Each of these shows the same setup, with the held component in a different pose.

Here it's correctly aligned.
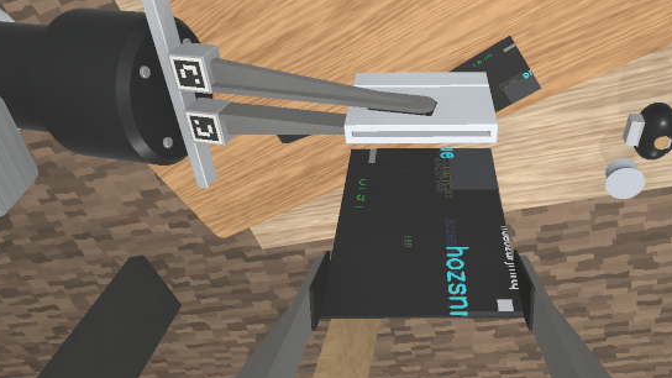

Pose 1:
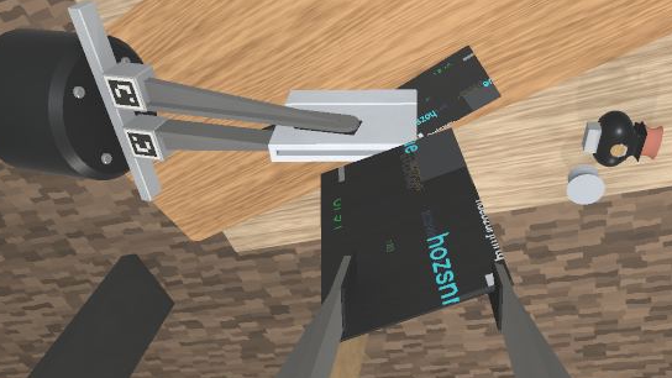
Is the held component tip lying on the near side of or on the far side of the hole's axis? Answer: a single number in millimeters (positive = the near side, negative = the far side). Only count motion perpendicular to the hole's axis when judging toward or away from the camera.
13
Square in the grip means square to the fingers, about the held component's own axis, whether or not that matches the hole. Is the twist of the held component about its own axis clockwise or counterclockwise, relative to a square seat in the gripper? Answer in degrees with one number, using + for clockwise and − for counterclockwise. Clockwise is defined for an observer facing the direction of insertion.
-17
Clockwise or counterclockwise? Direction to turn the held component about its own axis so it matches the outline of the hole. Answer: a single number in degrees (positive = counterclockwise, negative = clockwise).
-17
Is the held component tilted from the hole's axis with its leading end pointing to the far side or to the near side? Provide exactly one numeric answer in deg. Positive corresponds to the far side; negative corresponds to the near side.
2
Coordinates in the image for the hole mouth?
[342, 153]
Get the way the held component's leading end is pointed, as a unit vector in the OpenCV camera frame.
[-0.14, -0.60, 0.79]

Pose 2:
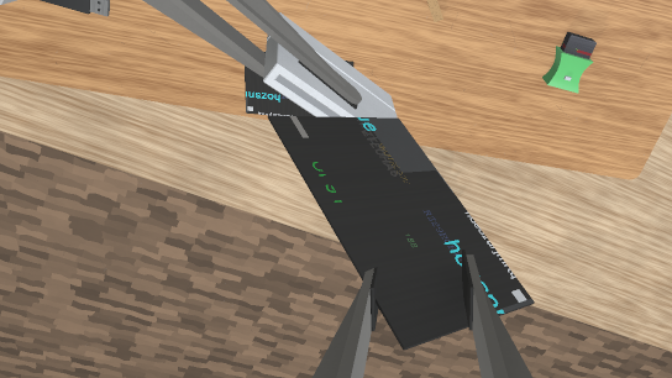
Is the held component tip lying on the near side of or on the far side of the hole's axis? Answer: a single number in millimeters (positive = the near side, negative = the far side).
8
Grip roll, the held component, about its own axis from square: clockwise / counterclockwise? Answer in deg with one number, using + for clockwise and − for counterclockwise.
33
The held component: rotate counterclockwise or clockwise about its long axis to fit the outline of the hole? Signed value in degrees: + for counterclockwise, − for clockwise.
-18
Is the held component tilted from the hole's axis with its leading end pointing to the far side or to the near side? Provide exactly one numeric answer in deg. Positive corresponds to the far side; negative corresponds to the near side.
-19
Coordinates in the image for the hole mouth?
[341, 121]
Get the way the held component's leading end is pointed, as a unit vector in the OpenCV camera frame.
[-0.51, -0.74, 0.44]

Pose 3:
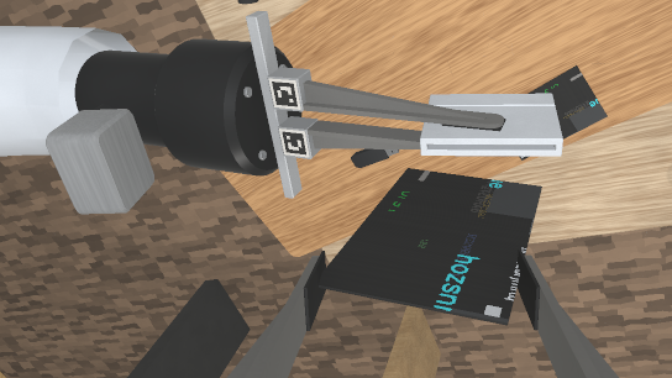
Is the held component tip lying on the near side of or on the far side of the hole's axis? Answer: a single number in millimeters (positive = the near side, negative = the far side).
1
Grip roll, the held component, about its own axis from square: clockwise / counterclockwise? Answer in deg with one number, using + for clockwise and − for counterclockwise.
2
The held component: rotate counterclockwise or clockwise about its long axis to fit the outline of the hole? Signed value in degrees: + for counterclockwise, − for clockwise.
3
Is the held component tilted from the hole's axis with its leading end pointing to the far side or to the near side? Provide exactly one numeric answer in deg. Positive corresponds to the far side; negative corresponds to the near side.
7
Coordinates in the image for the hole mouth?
[490, 147]
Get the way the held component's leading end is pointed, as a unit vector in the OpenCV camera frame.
[0.29, -0.44, 0.85]

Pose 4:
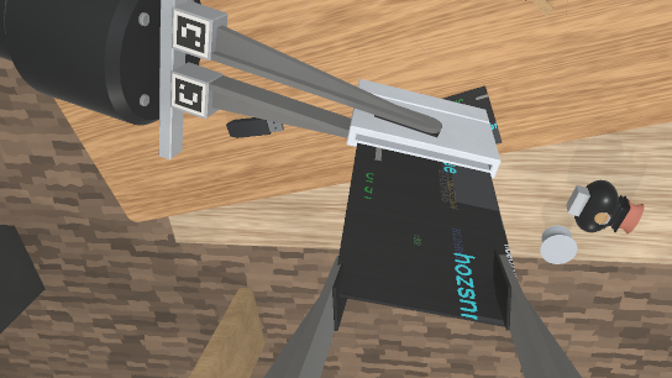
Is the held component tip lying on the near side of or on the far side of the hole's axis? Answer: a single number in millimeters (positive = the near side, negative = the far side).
-1
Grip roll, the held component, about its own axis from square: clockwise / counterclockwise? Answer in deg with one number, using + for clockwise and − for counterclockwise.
15
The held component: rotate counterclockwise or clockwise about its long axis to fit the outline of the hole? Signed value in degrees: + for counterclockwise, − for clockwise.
0
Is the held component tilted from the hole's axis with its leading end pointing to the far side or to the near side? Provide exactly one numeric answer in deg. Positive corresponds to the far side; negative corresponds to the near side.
0
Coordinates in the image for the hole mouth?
[424, 153]
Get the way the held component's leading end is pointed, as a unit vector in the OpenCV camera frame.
[-0.02, -0.55, 0.83]

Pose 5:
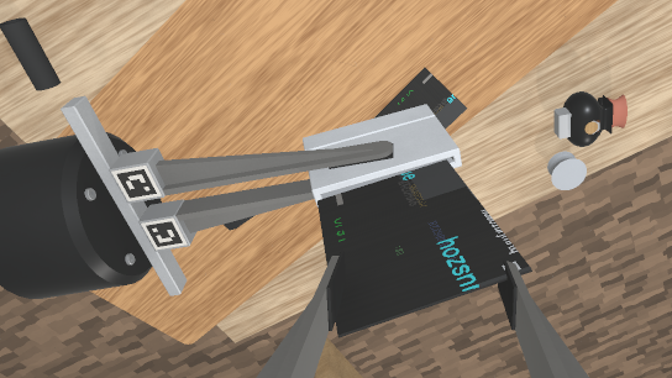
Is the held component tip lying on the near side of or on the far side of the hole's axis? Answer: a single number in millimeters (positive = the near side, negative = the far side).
2
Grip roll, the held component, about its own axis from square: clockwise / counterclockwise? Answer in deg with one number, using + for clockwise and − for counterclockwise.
-13
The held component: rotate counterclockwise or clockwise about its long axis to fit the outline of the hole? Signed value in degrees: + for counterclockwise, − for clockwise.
-2
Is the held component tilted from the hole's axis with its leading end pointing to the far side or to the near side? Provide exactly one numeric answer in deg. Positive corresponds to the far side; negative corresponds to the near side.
6
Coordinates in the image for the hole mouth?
[389, 178]
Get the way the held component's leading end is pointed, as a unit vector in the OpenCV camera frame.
[-0.22, -0.43, 0.88]

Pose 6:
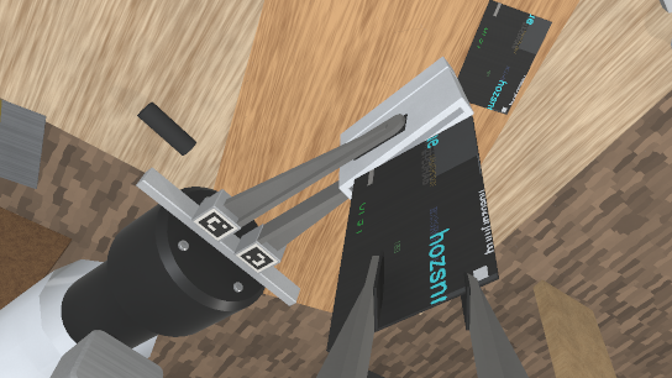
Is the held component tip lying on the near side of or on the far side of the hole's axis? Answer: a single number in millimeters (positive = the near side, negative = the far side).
3
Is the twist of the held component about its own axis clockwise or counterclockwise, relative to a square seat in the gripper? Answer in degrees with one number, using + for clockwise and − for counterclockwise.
-32
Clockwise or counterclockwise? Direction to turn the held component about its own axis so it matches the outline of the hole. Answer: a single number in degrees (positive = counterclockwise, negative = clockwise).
4
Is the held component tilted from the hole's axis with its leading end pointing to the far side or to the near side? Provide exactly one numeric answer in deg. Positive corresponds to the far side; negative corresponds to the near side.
-4
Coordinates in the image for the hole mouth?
[404, 152]
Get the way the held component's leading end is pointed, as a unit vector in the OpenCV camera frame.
[0.00, -0.61, 0.79]

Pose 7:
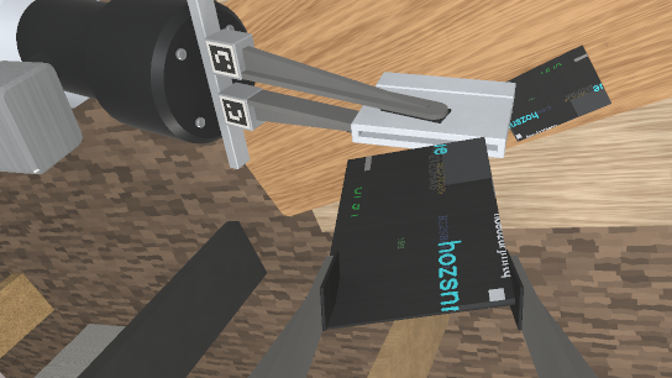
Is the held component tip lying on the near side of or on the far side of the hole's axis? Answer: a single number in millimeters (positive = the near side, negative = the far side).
-1
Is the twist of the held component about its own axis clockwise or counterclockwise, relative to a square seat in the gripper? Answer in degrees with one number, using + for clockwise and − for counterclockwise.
-11
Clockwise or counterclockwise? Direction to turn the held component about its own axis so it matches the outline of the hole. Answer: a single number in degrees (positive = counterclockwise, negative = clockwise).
-11
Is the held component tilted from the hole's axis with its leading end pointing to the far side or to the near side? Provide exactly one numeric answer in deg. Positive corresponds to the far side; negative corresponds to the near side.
4
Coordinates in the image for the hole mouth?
[426, 141]
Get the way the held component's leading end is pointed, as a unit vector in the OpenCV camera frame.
[0.00, -0.61, 0.79]
